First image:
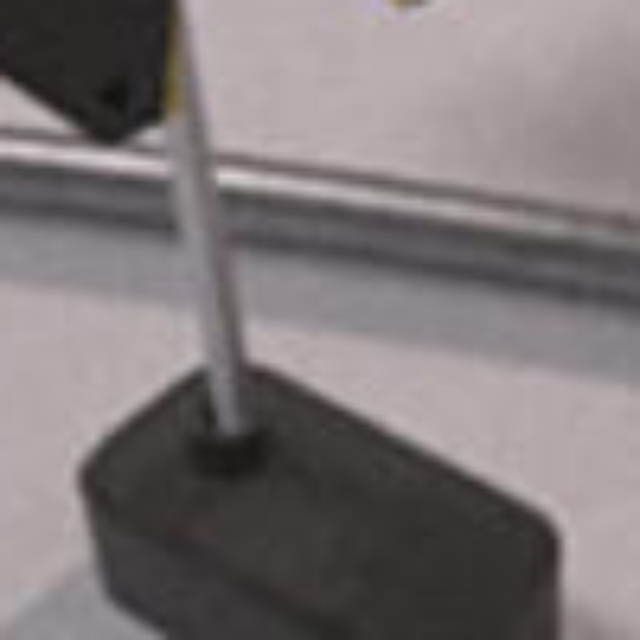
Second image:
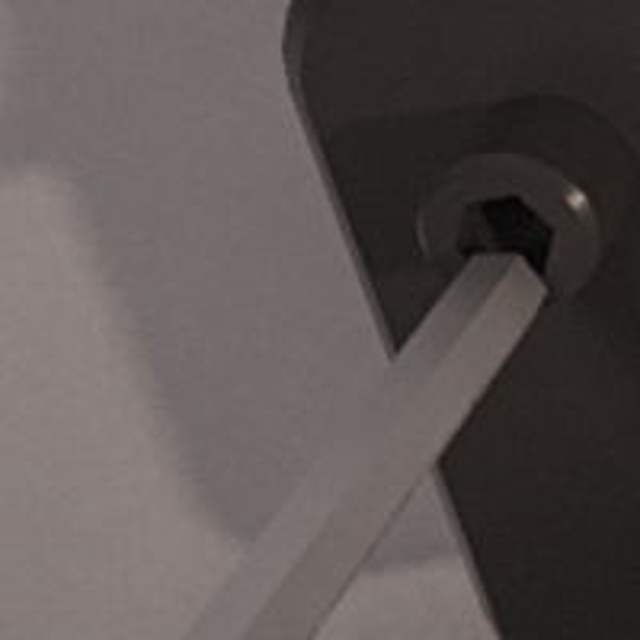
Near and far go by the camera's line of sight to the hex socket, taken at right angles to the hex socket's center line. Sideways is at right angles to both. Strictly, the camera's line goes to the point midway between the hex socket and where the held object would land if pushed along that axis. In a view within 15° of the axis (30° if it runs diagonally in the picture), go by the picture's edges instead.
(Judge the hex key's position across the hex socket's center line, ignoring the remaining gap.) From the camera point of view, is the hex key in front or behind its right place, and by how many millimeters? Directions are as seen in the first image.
In front, 2 mm
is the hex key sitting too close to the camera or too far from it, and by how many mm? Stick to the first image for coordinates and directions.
too close to the camera, 2 mm
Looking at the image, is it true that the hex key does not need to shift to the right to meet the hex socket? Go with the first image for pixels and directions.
Yes
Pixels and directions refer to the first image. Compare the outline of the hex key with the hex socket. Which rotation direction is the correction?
Counterclockwise
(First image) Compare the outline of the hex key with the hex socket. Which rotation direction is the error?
Clockwise
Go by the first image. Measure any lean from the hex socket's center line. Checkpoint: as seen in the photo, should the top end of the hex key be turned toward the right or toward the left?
right
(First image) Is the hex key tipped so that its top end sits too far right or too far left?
left
